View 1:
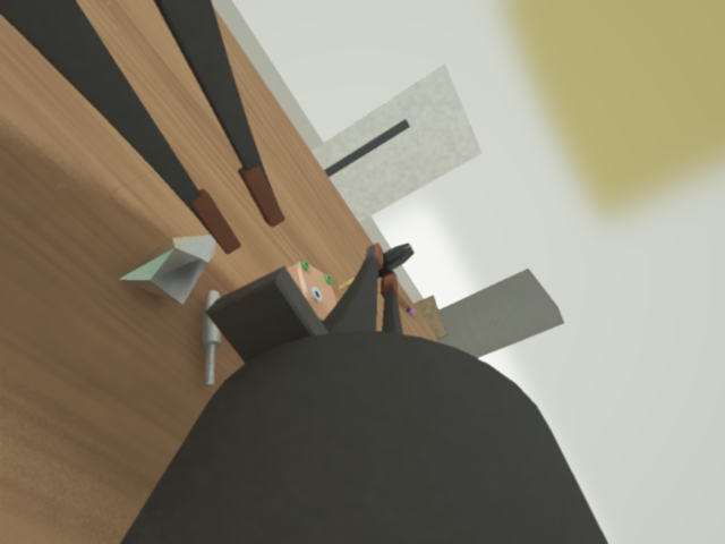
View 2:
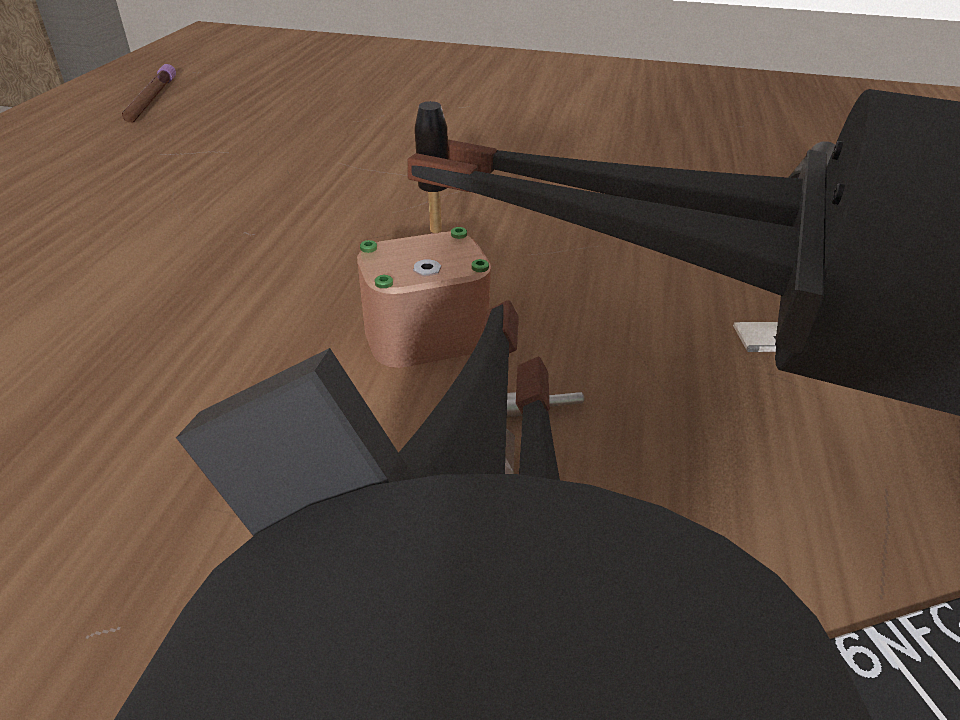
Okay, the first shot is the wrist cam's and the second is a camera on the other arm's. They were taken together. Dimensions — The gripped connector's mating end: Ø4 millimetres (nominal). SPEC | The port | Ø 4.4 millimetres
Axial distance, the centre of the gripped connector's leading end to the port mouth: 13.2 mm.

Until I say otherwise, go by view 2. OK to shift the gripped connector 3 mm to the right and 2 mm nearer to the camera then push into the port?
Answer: No. That move goes the wrong way. Swing the gripped connector's rear end 3° further from the camera, pivoting on its tip. Move the gripped connector 3 mm to the left and 2 mm nearer to the camera. Then slide it straight in.
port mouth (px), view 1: (317, 294)
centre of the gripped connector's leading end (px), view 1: (339, 290)
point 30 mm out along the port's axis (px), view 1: (364, 269)
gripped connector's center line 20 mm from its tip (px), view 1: (371, 271)
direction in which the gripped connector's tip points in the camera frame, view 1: [-0.83, 0.49, 0.28]
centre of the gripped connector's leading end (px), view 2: (436, 231)
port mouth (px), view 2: (427, 266)
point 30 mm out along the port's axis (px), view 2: (424, 188)
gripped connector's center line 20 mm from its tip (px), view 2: (433, 178)
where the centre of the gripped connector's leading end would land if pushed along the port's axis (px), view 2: (436, 264)
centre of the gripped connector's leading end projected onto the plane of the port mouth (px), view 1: (319, 300)
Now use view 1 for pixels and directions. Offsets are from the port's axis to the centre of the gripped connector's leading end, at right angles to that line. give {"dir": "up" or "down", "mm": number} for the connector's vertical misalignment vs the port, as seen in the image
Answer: {"dir": "down", "mm": 4}
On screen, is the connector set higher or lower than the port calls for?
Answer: lower
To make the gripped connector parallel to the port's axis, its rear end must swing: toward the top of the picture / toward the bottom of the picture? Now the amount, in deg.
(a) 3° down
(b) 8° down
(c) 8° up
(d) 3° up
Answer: a
